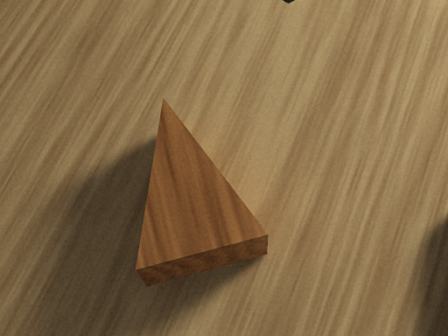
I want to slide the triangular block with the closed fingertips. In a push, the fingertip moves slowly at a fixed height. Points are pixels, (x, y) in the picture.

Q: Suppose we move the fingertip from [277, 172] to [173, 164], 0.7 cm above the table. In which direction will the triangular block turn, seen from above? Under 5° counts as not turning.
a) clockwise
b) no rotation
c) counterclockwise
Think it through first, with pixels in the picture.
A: In the picture, it goes mostly left.
The center of mass is at [191, 208]. Projected to the push's height, it's at [192, 213].
The push's line passes above the center of mass.
Pushing left, above the center of mass, turns it counterclockwise.
Answer: c
